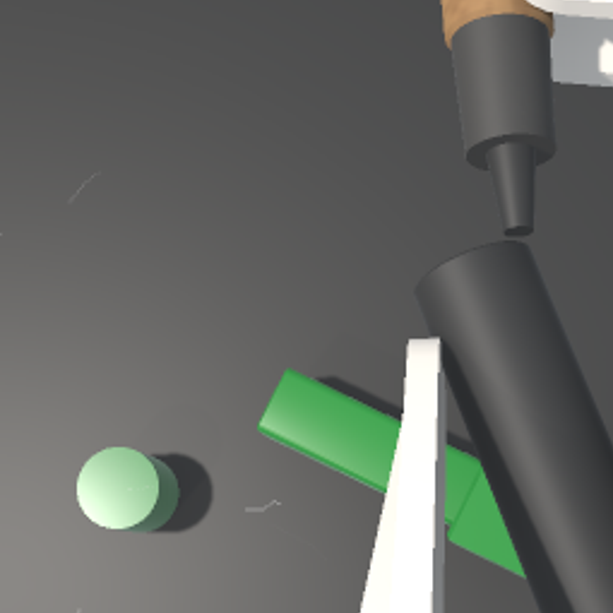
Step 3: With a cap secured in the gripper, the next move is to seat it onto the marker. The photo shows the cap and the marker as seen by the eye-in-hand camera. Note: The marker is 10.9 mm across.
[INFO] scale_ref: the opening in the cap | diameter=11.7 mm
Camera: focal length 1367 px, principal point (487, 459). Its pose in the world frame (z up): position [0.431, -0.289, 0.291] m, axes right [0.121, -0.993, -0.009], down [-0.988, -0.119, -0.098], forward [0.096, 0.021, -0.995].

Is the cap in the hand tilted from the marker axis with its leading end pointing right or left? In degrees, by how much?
left, 16°

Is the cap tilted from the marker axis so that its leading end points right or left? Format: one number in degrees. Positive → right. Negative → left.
-16

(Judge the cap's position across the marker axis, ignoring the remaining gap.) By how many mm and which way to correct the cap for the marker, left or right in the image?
5.4 mm right

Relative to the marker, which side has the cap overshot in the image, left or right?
Left

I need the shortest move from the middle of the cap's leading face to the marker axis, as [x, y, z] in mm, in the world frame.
[1.6, -5.1, 5.4]

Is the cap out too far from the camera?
Yes

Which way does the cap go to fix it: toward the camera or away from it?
Toward the camera, 5.3 mm.

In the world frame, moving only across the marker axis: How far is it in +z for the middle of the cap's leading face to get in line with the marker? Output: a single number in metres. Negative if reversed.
+0.0054

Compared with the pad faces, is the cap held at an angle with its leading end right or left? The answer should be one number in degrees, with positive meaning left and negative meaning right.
+20

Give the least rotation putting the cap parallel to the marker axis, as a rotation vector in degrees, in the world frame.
[-2, 0, -16]

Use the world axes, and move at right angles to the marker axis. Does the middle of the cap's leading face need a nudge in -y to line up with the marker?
yes
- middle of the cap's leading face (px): (471, 270)
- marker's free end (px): (518, 231)
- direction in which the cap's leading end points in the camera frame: [-0.36, -0.91, 0.19]
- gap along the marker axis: 0.0020 m
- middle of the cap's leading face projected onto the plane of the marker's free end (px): (470, 253)
